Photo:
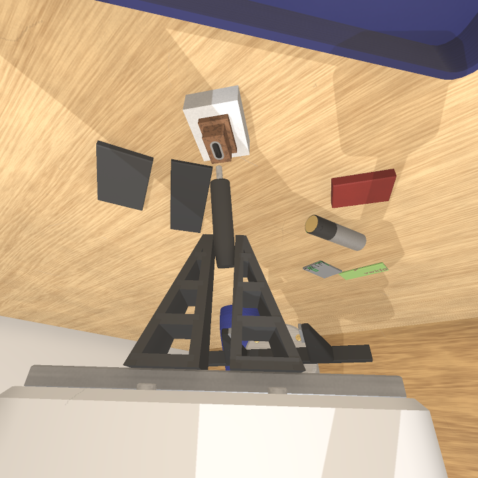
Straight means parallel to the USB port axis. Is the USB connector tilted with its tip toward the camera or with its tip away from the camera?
It's tilted 18° with its tip toward the camera.

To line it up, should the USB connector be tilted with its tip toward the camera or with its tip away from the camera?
Tilt it 18° with its tip away from the camera.

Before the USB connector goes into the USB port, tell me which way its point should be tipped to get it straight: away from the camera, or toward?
Away

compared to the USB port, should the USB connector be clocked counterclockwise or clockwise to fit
counterclockwise

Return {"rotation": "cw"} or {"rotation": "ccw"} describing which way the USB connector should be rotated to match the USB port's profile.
{"rotation": "ccw"}

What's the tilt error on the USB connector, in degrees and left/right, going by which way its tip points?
8° left

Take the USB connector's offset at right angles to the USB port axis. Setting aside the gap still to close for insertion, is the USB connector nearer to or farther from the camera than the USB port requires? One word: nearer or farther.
nearer

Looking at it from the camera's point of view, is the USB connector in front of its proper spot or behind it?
front

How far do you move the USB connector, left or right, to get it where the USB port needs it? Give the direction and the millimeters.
2 mm left

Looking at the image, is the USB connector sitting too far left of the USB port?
No
